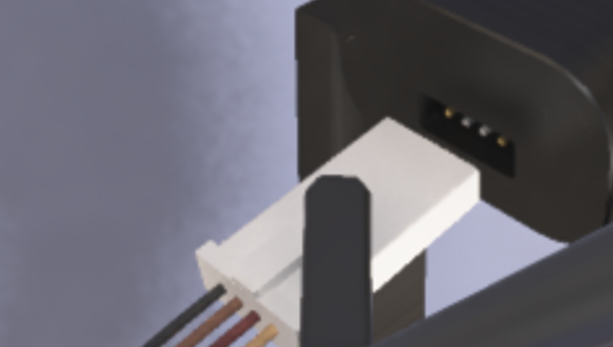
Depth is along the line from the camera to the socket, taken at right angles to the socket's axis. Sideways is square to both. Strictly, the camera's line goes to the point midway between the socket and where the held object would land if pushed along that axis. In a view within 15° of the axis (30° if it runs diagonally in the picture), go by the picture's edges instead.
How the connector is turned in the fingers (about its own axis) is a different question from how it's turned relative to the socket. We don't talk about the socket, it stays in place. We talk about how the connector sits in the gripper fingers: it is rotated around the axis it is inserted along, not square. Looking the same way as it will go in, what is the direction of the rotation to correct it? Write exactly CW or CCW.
CW
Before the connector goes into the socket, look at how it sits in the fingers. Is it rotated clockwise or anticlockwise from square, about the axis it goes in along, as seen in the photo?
It's rotated anticlockwise from square.
